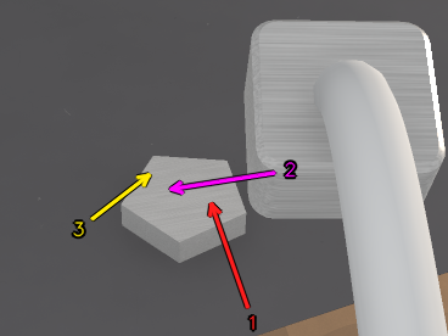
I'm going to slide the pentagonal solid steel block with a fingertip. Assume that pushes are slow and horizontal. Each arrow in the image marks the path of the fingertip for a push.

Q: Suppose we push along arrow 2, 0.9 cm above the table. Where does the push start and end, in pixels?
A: From [273, 172] to [171, 189]

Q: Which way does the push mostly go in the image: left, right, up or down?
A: left

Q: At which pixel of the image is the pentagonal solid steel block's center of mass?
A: [185, 204]

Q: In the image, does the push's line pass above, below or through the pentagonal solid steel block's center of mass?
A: Above it

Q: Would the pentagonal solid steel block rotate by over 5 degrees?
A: Yes
